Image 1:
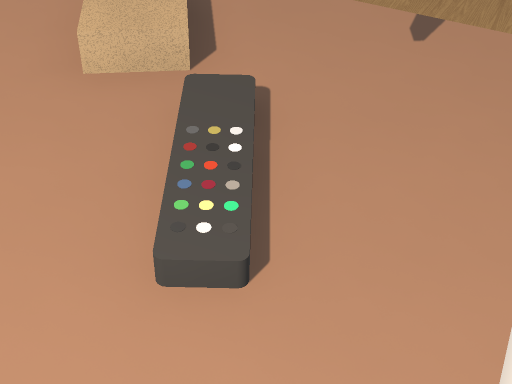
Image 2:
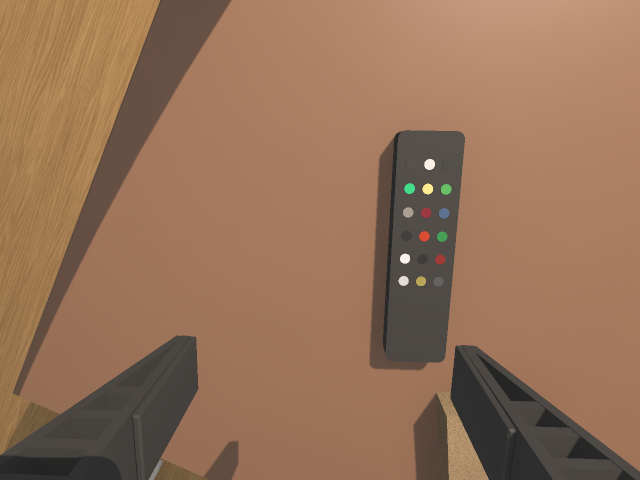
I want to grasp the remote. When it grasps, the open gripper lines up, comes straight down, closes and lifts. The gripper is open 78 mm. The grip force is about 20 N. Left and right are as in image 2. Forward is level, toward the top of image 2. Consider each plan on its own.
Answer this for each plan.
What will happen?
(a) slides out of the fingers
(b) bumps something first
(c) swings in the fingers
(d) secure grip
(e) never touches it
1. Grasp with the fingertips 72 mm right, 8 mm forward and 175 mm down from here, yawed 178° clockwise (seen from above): d
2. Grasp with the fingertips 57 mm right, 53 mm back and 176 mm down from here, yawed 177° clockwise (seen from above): d
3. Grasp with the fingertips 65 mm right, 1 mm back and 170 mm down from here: d
